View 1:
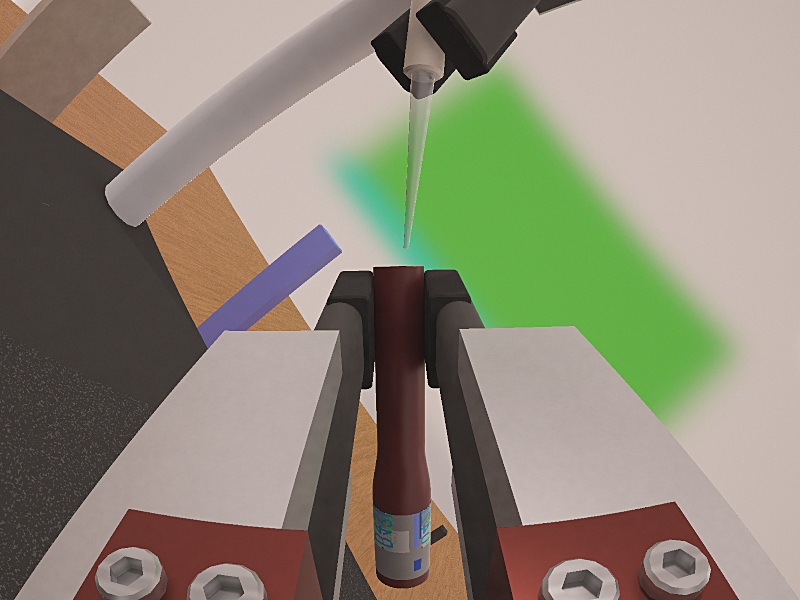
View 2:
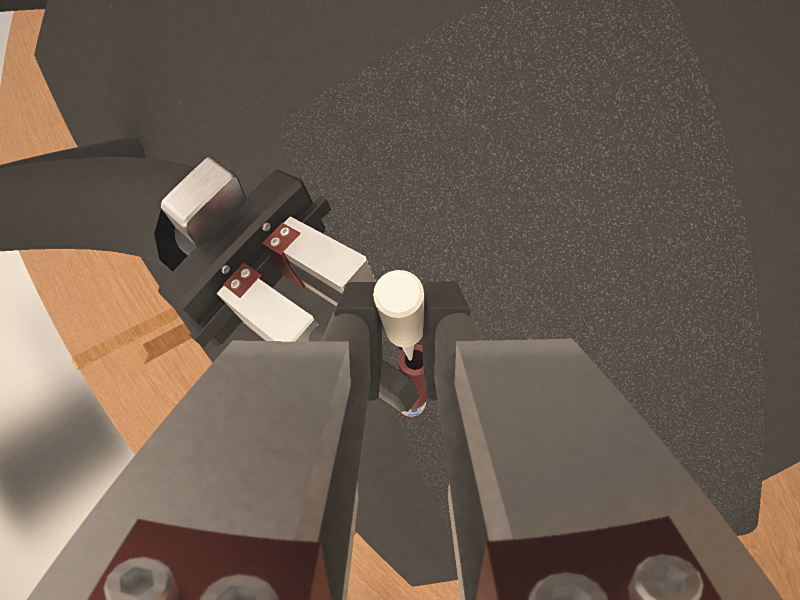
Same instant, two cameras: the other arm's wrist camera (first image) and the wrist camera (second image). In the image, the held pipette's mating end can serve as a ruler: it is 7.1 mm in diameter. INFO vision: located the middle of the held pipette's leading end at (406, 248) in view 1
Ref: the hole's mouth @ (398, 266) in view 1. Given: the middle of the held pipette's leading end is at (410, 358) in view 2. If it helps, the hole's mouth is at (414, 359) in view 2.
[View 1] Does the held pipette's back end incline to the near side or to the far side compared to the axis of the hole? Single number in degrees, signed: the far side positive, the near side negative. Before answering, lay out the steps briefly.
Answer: If it were straight, the held pipette would be seen about 91° from end-on
It's seen about 93° from end-on
Its back end leans 93 - 91 = 2° to the far side, so its tip points to the near side
Final answer: 2
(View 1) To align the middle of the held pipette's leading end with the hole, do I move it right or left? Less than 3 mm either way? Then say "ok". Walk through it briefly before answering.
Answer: Tip at (406, 248), hole at (398, 266)
Gap along the axis ≈ 5.0 mm
Pushed straight in, it lands at (406, 266)
Its miss has a component of 7.7 px right
Scale that way ≈ 3.58 px/mm
Offset = 7.7 / 3.58 = 2.2 mm
Final answer: ok
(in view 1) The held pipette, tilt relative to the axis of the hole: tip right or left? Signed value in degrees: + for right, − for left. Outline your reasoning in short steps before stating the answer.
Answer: Tip at (406, 248)
50 mm back along its center line: (422, 81)
If it were straight, that would be at (403, 78)
The difference has a component of 19.1 px right
At about 3.43 px/mm, that's 19.1 / 3.43 = 5.6 mm
Its back end leans asin(5.6 / 50) = 6° that way, so its tip points left
Final answer: -6
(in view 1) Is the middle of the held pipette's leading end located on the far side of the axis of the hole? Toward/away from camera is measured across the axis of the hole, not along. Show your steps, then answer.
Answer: View 1: tip at (406, 248), hole at (398, 266)
View 2: tip at (410, 358), hole at (414, 359)
Let g be the gap along the axis, d the offset away from view 1's camera, and s the offset to the right in view 1
s ≈ 2.2 mm
In view 1 it looks 4.9 mm out along the axis: 1.0 g + 0.02 d = 4.9
In view 2 it looks -2.0 mm across the axis (right is positive): 0.84 d - 0.54 s = -2.0
Solving: g = 4.9 mm, d = -1.0 mm
Final answer: No
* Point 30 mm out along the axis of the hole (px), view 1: (397, 161)
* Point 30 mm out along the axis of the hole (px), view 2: (416, 336)
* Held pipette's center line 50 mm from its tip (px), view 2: (405, 330)
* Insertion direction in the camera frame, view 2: [0.01, 0.40, 0.92]
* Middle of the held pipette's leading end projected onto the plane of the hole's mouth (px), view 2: (410, 362)
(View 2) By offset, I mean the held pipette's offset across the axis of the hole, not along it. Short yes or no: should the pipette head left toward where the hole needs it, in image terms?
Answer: No
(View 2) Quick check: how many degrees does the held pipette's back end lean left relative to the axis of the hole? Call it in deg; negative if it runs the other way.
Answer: 2
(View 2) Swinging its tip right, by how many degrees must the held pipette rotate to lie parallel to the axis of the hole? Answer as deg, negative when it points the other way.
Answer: -2
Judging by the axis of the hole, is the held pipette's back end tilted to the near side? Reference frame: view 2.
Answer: Yes
